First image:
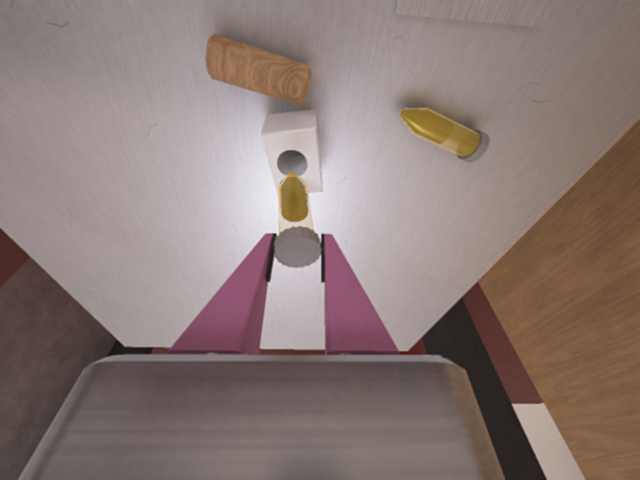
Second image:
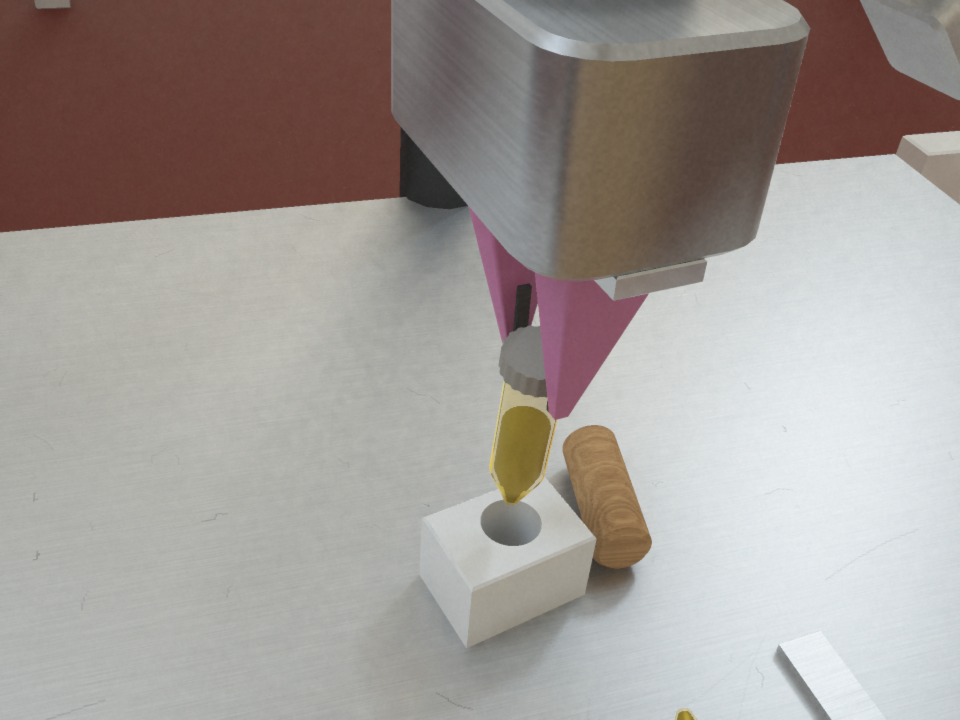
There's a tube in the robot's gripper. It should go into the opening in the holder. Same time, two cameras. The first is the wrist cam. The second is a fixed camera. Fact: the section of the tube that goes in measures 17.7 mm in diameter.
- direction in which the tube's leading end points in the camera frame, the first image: [-0.13, -0.72, 0.68]
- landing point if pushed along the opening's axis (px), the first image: [292, 165]
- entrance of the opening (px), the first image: [292, 164]

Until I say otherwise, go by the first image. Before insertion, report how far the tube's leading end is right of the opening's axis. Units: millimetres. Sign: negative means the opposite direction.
0.1
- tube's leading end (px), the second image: [511, 500]
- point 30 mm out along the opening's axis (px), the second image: [519, 458]
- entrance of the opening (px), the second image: [511, 522]
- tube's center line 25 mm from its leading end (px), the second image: [520, 450]

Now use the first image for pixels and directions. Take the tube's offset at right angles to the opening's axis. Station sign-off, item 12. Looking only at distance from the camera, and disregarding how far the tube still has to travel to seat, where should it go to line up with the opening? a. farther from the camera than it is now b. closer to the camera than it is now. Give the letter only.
b

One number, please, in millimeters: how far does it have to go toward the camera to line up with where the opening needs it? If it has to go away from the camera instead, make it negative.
+1.1 mm
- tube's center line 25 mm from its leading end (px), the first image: [293, 198]
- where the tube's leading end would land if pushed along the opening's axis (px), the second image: [508, 522]
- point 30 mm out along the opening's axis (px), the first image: [290, 190]
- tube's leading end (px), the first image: [291, 174]
